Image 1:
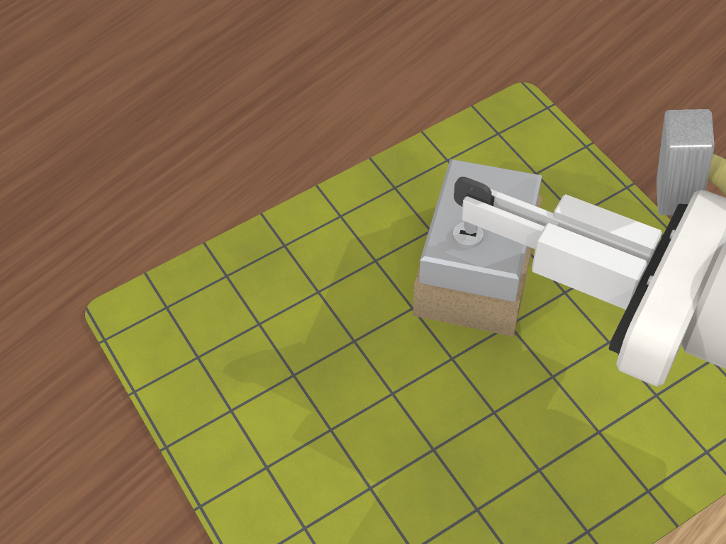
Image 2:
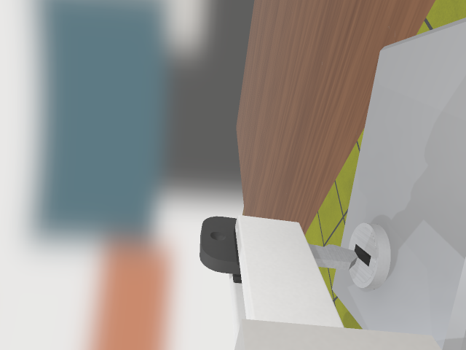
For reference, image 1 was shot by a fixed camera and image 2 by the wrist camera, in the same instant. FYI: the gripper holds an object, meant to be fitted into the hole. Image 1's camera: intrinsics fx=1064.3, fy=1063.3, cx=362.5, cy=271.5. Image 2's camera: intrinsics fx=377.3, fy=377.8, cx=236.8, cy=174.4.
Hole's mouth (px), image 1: (468,233)
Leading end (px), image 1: (468,231)
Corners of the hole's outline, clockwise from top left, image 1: (460,229), (476,232), (475,236), (459,233)
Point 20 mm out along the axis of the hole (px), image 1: (470,210)
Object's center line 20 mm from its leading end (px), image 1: (471,208)
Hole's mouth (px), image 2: (362,254)
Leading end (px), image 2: (354,257)
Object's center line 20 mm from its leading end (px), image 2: (282,249)
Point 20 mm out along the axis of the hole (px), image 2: (291,246)
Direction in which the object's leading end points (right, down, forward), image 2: [0.98, 0.14, 0.13]
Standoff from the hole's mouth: 2 mm
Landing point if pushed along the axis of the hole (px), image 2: (362,258)
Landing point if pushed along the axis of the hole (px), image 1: (468,234)

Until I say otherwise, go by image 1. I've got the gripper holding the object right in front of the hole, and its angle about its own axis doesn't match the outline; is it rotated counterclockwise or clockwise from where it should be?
It's rotated 14° clockwise from where it should be.

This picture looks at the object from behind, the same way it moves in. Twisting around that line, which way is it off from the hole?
Clockwise.

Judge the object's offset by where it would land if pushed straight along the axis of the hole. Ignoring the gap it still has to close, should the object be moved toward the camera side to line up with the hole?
No

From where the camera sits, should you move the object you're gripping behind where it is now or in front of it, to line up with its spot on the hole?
Behind

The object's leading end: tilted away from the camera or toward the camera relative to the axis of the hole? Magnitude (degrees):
0°

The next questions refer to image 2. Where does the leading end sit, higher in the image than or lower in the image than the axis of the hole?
Lower
